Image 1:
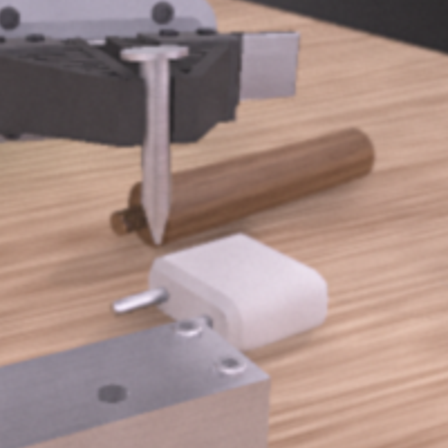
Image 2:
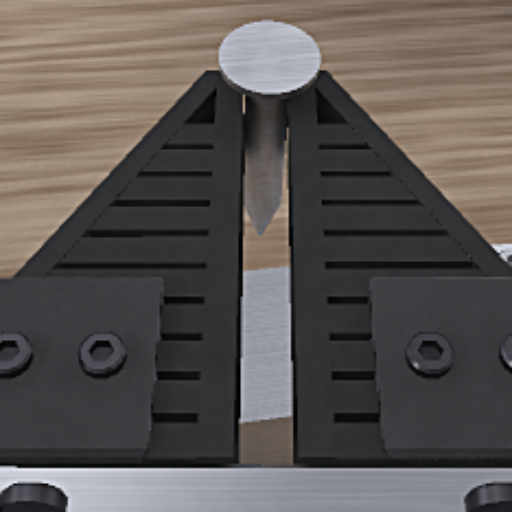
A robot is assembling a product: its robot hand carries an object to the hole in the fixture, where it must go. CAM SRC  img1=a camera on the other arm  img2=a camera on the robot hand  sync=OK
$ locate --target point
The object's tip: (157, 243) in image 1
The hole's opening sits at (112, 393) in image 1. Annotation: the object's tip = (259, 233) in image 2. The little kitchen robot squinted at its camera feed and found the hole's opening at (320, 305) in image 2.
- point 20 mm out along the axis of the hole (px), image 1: (109, 296)
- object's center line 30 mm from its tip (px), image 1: (154, 73)
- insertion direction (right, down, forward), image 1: [0.06, 0.88, 0.47]
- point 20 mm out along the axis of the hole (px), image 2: (334, 221)
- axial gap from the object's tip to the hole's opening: 25.3 mm
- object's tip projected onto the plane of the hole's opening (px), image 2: (250, 342)
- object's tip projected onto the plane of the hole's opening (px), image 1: (158, 364)
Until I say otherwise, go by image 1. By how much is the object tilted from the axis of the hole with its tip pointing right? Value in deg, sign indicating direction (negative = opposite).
0
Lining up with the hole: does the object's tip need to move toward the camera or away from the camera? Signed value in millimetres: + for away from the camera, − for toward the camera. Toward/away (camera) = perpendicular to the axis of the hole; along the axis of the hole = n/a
-10.4
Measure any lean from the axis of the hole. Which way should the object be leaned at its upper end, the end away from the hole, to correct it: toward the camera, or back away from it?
Toward the camera
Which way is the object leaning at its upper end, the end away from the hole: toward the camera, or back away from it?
Back away from it
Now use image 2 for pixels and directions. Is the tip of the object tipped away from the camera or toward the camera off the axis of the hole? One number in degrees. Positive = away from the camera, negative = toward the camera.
+7
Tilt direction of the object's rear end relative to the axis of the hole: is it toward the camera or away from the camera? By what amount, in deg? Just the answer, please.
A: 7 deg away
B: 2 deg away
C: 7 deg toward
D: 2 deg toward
C
